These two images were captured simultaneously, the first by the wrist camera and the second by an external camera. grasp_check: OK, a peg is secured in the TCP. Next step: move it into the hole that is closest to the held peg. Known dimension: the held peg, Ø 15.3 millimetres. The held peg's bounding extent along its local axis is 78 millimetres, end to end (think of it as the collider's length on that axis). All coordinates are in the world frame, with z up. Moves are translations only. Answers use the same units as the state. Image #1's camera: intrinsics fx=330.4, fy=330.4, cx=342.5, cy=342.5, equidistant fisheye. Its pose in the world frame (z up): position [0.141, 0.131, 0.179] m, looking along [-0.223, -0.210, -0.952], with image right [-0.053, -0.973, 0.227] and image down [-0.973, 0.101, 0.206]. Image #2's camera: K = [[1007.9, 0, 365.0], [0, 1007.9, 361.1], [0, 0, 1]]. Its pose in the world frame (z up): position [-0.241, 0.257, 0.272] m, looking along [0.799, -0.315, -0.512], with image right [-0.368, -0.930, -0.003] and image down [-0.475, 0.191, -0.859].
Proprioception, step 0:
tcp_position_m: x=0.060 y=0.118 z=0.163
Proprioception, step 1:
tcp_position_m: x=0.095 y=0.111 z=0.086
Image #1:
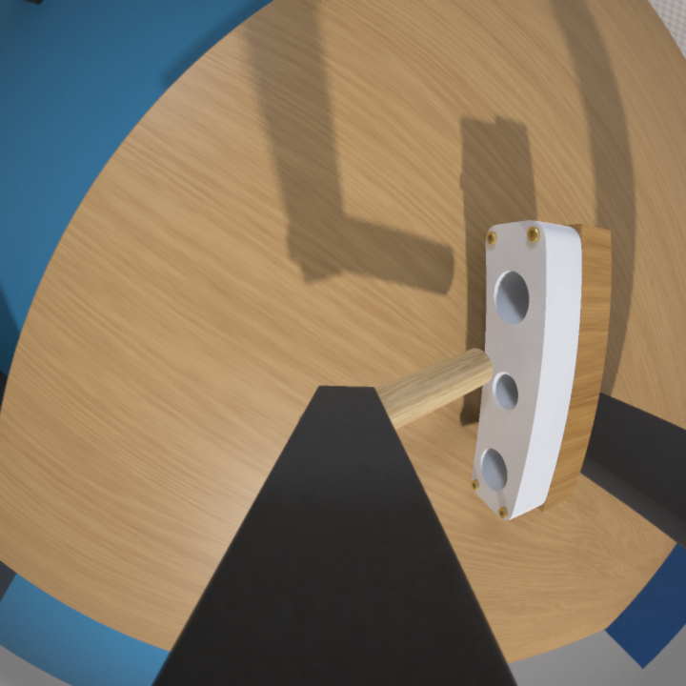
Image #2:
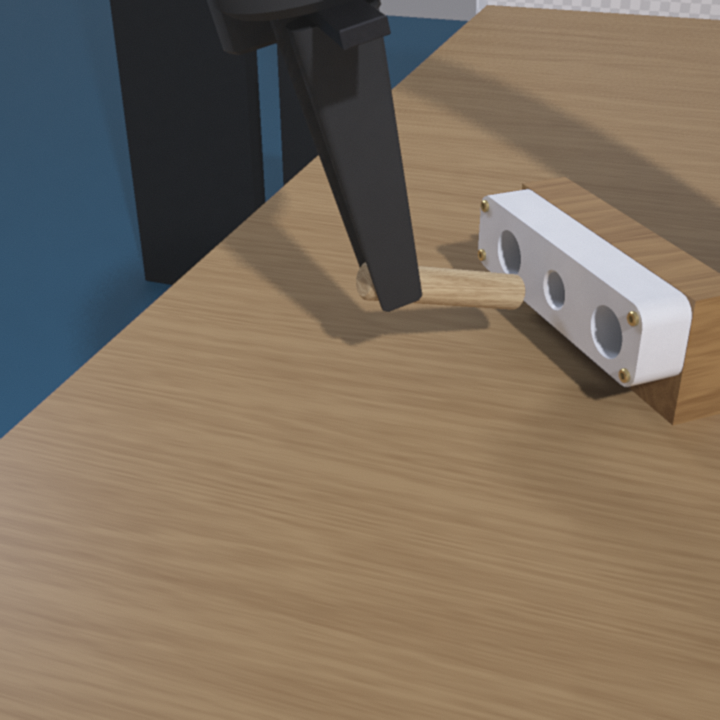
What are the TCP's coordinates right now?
x=0.095 y=0.111 z=0.086
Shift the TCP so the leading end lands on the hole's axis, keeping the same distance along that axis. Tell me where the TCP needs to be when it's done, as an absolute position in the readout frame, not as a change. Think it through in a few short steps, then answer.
Now at x=0.095 y=0.111 z=0.086
Move by x=-0.012 y=0.000 z=0.005
x: 0.095 - 0.012 = 0.083
y: 0.111 + 0.000 = 0.111
z: 0.086 + 0.005 = 0.091
=> x=0.083 y=0.111 z=0.091
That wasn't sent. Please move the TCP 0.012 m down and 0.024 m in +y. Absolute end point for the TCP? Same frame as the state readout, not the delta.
x=0.095 y=0.135 z=0.074
